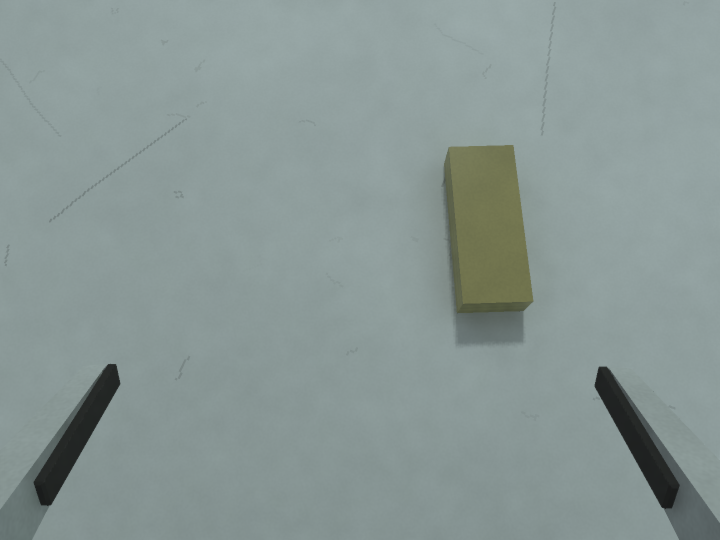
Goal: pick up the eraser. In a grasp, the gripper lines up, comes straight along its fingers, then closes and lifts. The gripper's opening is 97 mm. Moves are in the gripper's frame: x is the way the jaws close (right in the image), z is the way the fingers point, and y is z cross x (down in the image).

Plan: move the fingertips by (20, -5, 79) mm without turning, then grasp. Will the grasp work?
Yes.

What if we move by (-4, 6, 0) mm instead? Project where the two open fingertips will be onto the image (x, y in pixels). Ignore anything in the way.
(107, 397) and (573, 399)

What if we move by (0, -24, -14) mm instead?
(64, 306) and (650, 309)

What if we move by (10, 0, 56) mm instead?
(225, 254) and (563, 256)

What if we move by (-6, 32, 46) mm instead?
(173, 368) and (501, 369)

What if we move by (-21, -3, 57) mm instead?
(113, 244) and (453, 246)

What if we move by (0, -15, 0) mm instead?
(105, 310) and (609, 312)

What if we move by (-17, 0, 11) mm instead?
(59, 341) and (499, 343)
